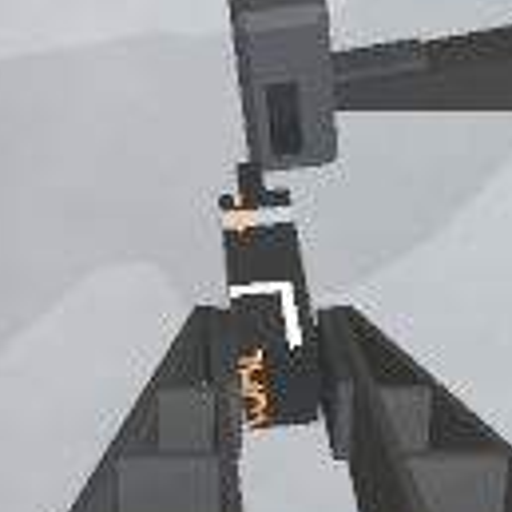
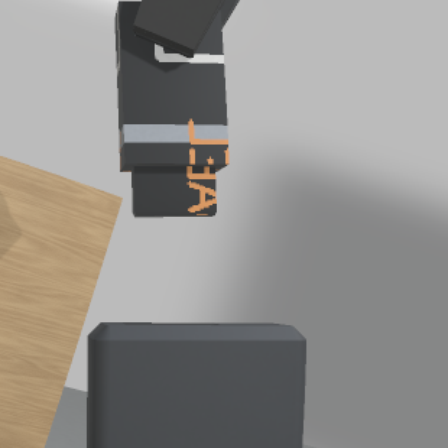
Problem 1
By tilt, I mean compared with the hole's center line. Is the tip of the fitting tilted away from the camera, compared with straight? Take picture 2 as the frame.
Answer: Yes
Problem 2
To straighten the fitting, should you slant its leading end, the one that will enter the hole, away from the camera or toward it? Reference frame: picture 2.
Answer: toward
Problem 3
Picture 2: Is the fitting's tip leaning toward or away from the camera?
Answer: It's leaning away from the camera.
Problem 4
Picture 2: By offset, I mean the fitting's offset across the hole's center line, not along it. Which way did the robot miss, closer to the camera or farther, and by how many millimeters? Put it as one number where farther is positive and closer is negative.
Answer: +7 mm
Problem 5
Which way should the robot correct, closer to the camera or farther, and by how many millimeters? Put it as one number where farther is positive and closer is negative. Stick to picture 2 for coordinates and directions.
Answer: -7 mm
